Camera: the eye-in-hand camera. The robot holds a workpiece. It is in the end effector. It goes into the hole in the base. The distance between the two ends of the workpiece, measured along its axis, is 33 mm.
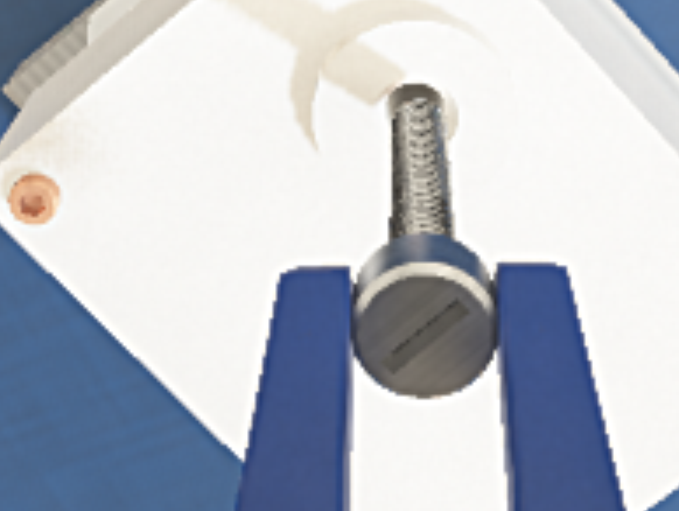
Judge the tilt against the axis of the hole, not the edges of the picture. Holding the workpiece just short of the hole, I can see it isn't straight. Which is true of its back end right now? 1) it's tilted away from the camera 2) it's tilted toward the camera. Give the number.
2
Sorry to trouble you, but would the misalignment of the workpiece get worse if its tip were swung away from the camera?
Yes
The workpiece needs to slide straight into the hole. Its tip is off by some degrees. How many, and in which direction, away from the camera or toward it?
2 degrees, away from the camera.
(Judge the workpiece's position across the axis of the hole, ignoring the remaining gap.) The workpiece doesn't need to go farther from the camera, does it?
Yes, it does.
